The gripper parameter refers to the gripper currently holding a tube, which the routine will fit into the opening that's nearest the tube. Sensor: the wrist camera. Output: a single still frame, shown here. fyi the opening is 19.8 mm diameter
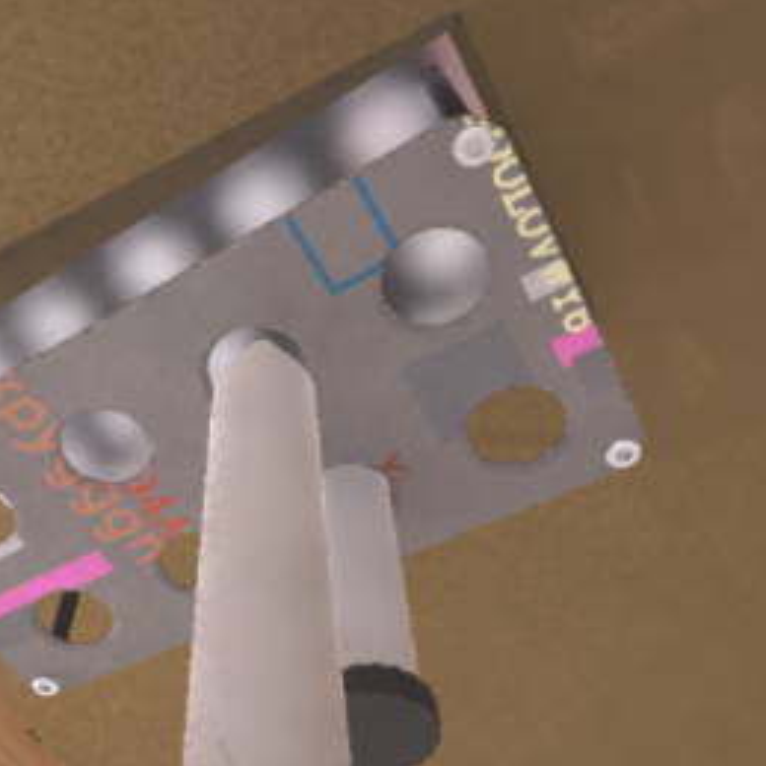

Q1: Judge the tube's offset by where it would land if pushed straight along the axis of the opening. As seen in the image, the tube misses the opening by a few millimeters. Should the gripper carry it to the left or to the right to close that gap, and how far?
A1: To the left, 1.0 mm
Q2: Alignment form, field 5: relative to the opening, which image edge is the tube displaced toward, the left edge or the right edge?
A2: Right edge
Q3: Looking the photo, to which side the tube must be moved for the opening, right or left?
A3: Left
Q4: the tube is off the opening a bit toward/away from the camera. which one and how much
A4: toward, 7.7 mm
